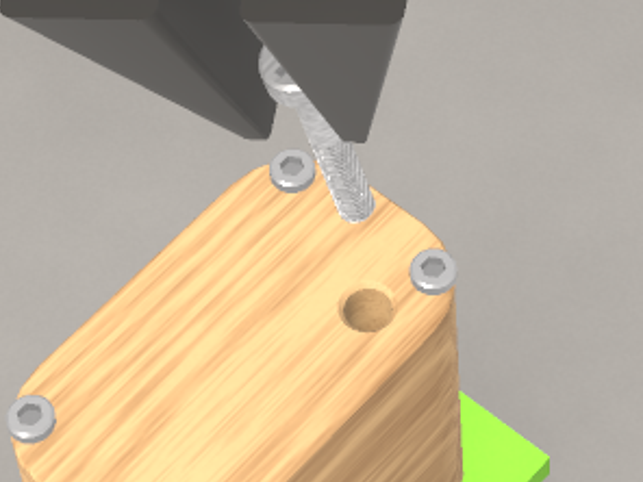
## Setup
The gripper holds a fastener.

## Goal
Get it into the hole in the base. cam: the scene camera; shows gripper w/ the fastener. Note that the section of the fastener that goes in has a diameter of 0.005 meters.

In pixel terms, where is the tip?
(356,207)
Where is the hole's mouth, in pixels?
(367,306)
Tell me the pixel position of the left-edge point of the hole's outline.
(343,308)
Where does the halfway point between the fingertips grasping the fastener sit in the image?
(313,108)
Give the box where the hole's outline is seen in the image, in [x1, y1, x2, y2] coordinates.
[343, 285, 392, 327]
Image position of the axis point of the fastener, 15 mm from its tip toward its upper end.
(331,144)
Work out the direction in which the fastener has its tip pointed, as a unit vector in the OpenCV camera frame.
[0.19, 0.63, 0.75]
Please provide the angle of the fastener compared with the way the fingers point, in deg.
0°
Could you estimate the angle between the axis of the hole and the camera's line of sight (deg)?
32°
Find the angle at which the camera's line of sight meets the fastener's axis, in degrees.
33°
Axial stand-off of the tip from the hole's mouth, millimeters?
20.7 mm
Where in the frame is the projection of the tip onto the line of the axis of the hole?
(360,218)
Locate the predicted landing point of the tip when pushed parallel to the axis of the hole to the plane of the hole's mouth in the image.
(364,295)
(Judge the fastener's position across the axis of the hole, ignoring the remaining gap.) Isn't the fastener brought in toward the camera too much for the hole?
No
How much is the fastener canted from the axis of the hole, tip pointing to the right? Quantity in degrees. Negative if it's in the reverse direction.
9
